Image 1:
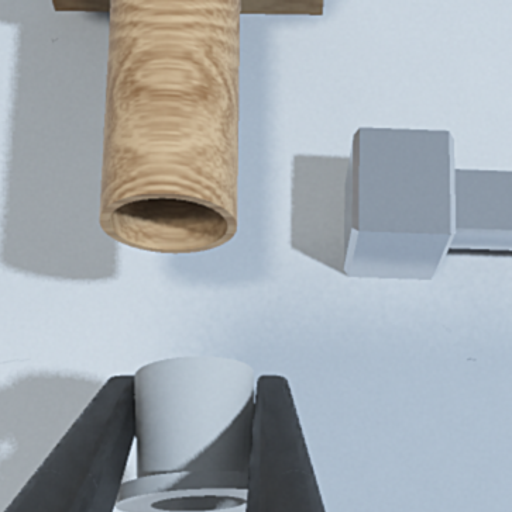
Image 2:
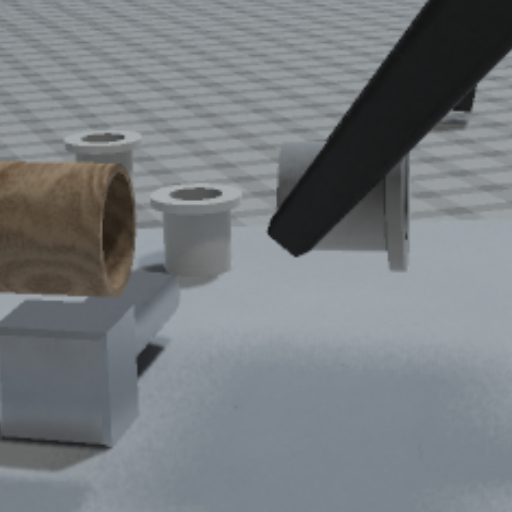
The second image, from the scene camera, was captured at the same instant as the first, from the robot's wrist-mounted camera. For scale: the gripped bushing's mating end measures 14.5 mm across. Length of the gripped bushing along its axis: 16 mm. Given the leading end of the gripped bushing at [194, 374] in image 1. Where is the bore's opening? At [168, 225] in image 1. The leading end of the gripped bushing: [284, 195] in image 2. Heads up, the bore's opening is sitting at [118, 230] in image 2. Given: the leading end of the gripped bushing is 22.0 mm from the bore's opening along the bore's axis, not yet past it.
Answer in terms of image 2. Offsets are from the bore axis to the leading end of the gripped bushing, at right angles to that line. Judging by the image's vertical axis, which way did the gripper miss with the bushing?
Up

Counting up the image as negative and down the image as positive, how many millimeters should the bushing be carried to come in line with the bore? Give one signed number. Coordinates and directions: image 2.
+5.2 mm

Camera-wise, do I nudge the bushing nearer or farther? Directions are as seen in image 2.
nearer

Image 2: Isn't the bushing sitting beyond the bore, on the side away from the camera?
Yes

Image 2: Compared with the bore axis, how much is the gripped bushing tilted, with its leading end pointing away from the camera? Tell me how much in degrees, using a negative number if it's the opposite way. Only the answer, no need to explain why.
-3.2

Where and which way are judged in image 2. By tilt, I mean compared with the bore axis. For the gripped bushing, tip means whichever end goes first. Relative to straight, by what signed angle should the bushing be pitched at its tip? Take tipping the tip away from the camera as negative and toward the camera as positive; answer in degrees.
-3.2°

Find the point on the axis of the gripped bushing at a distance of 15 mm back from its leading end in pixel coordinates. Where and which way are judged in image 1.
[198, 495]

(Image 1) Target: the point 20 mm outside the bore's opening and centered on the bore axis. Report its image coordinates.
[164, 368]

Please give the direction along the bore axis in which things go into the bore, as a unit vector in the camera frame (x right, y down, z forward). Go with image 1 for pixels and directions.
[0.00, -0.96, 0.26]

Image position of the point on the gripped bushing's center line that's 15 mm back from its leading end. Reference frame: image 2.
[398, 197]

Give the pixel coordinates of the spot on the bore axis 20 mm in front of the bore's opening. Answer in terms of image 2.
[264, 234]

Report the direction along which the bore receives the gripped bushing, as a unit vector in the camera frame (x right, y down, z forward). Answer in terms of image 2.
[-0.95, 0.00, 0.31]

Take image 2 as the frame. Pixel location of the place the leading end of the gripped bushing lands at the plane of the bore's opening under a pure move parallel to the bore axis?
[125, 192]

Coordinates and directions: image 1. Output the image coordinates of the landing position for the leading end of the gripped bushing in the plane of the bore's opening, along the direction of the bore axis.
[198, 210]

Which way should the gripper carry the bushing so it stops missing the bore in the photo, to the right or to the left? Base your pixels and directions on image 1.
It should carry it to the left.

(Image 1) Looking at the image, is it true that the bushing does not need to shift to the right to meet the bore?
Yes
